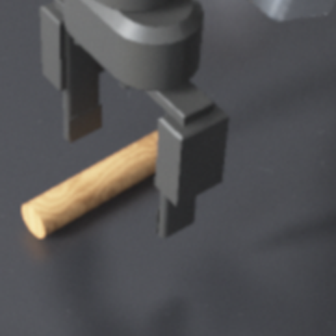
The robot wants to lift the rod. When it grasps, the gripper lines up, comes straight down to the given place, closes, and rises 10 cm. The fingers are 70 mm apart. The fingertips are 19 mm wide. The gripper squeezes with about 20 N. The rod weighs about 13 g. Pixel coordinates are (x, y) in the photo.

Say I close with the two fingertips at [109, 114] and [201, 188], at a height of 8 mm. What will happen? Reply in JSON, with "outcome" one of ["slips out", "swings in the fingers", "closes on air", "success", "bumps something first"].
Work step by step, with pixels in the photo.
Way in: clear.
The fingers overlap it by 10 mm from their tips.
Width at the pads: 17 mm
Once gripped, the pads press on it head-on.
Weight: about 13 g
Center of mass: [103, 181], 36 mm horizontally from the middle of where it's gripped
The pads can hold that.
Answer: {"outcome": "success"}
